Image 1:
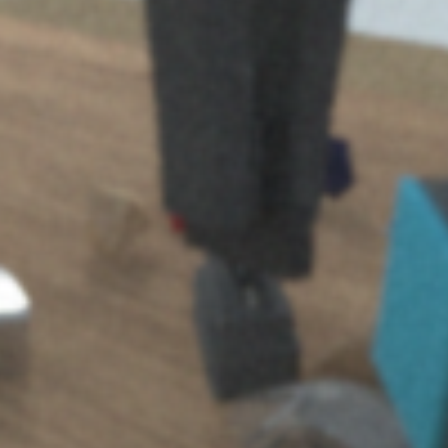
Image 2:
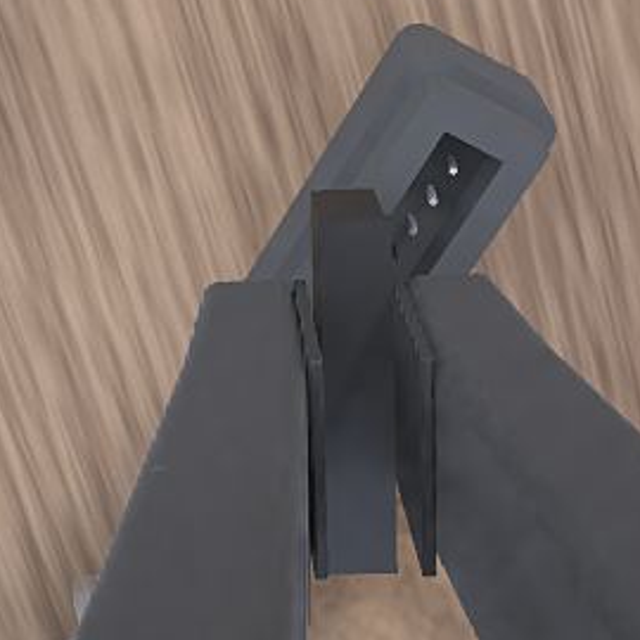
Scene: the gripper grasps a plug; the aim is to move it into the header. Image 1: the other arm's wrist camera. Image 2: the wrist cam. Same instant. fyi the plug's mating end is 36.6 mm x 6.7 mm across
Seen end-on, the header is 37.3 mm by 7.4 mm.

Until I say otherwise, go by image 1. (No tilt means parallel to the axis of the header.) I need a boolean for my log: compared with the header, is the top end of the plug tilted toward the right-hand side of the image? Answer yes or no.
no
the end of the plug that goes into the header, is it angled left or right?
right
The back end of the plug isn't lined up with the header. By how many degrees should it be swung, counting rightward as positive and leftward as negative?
+2°
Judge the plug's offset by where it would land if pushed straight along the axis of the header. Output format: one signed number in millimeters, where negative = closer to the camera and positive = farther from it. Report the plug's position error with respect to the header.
-7.0
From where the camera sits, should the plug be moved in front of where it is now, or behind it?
behind
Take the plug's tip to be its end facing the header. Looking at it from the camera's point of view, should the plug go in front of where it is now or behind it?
behind
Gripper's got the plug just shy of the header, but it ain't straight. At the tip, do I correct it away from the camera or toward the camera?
Away
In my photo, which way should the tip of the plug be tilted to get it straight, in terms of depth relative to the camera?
Away from the camera
